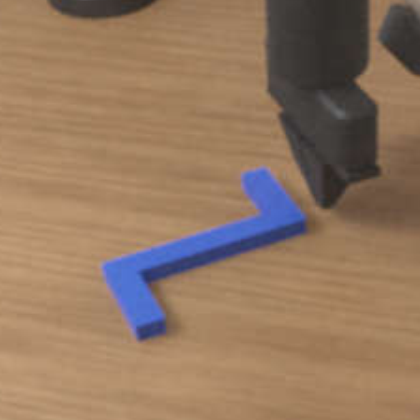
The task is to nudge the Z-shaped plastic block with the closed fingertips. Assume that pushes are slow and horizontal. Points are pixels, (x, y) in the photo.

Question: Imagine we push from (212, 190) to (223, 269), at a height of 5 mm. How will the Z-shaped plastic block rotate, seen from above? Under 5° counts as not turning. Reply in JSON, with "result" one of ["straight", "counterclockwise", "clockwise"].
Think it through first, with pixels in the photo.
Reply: In the photo, it goes mostly down.
The center of mass is at (206, 247).
The push's line passes right of the center of mass.
Pushing down, right of the center of mass, turns it clockwise.
Answer: {"result": "clockwise"}
